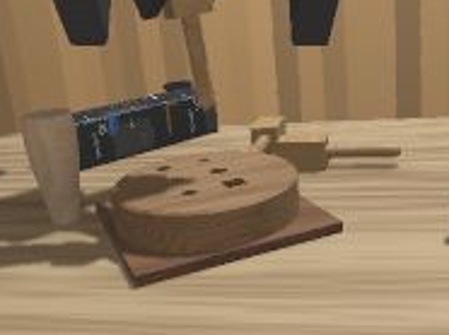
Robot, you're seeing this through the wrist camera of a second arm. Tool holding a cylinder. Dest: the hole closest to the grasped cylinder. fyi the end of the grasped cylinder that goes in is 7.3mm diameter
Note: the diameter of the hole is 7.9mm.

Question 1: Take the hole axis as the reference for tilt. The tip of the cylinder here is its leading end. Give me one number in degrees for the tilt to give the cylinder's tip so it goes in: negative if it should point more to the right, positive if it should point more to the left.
+5°
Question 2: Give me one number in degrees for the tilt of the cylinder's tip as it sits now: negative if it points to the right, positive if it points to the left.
-5°
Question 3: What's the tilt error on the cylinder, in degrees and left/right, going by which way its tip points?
5° right
